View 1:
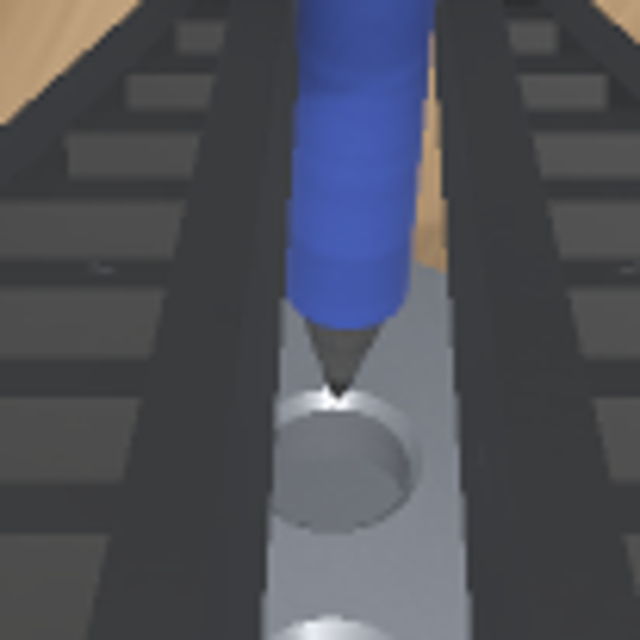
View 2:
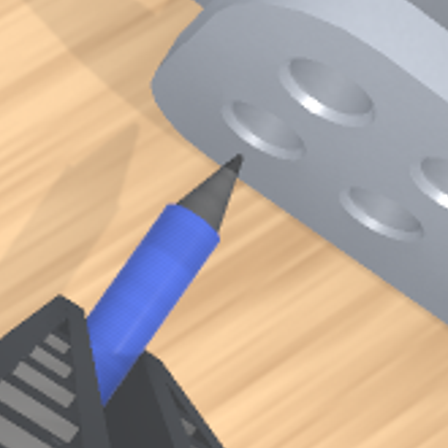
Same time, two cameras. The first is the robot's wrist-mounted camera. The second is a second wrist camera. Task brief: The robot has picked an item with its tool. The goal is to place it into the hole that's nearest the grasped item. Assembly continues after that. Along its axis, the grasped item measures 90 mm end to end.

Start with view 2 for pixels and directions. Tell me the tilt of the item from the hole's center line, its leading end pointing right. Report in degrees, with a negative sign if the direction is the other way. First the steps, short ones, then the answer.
Leading end at (240, 155)
30 mm back along its center line: (113, 335)
If it were straight, that would be at (125, 342)
The difference has a component of 13.8 px left
At about 7.64 px/mm, that's 13.8 / 7.64 = 1.8 mm
Its rear end leans asin(1.8 / 30) = 3° that way, so its leading end points right
Answer: 3
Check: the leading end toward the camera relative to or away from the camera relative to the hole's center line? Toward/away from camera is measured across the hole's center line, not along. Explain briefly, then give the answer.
View 2: leading end at (240, 155), hole at (263, 131)
View 1: leading end at (337, 395), hole at (333, 458)
Let g be the gap along the axis, d the offset away from view 2's camera, and s the offset to the right in view 2
s ≈ -0.8 mm
In view 2 it looks 4.3 mm out along the axis: 0.93 g + 0.38 d = 4.3
In view 1 it looks 4.4 mm out along the axis: 0.62 g + 0.77 d - 0.13 s = 4.4
Solving: g = 3.5 mm, d = 2.8 mm
Answer: away
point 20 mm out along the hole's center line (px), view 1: (330, 265)
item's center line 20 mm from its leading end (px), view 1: (352, 191)
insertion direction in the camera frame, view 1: [0.00, 0.75, 0.66]
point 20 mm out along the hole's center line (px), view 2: (186, 255)
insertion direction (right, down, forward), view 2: [0.52, -0.84, 0.14]
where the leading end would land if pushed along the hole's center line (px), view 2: (254, 134)
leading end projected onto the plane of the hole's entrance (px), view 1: (338, 427)
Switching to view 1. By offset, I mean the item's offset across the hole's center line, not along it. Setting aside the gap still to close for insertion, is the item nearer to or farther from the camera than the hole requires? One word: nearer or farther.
farther
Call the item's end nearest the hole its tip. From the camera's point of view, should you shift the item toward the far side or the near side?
The near side
